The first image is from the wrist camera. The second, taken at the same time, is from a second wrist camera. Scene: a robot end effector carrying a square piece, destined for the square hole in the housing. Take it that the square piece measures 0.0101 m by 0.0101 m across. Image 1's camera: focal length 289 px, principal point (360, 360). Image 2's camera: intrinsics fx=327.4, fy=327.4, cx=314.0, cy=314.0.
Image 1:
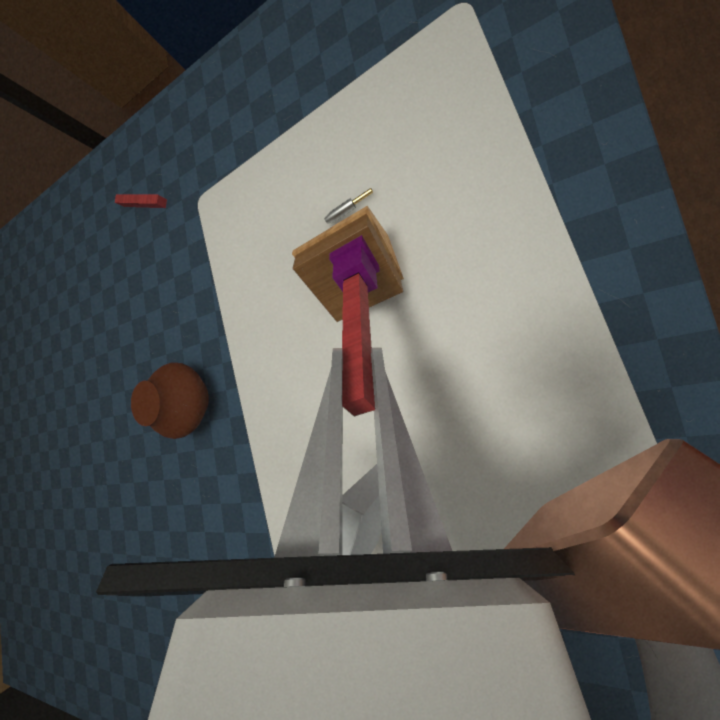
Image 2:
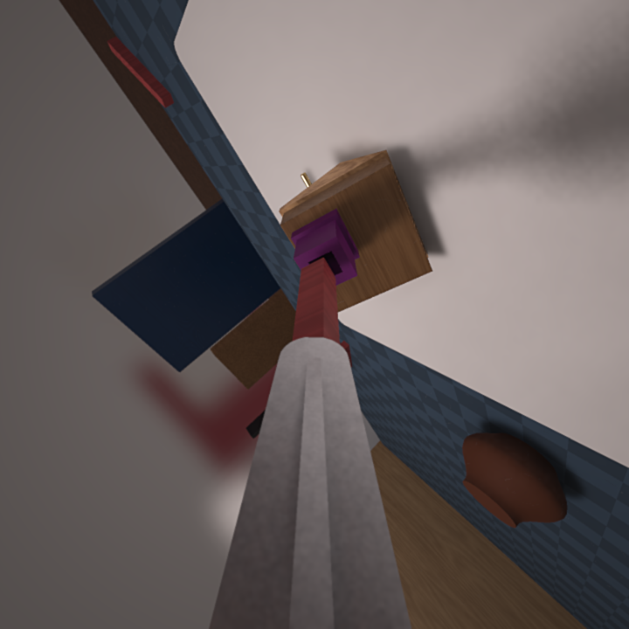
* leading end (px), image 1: (355, 284)
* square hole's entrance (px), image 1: (355, 283)
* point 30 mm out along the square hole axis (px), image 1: (356, 315)
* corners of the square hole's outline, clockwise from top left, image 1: (343, 280), (358, 272), (367, 285), (352, 293)
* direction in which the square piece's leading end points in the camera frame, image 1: [-0.03, -0.75, 0.66]
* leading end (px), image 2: (318, 273)
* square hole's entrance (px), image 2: (325, 267)
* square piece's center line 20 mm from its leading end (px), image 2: (317, 299)
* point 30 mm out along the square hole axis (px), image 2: (326, 306)
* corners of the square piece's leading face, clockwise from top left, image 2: (301, 268), (323, 257), (335, 277), (313, 288)
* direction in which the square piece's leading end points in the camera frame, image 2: [0.02, -0.57, 0.82]
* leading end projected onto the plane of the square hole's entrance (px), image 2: (318, 267)
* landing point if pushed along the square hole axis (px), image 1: (355, 278)
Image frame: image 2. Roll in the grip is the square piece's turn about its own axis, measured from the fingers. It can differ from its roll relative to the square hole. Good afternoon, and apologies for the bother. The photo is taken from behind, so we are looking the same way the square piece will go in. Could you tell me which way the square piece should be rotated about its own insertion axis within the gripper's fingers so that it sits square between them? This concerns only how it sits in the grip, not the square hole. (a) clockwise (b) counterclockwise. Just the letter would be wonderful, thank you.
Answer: a
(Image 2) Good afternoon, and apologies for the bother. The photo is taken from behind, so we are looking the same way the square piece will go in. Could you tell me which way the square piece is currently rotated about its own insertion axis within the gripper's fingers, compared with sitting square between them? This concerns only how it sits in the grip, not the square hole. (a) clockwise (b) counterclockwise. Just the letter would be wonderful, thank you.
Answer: b
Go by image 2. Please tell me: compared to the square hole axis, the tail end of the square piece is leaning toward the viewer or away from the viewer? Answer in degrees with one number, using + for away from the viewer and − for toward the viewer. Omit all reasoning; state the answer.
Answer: 0
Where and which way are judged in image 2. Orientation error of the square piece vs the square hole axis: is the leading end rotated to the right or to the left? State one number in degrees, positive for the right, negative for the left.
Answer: 0
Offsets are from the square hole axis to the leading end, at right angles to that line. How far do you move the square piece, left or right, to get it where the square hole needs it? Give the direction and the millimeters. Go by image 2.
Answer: 3 mm right
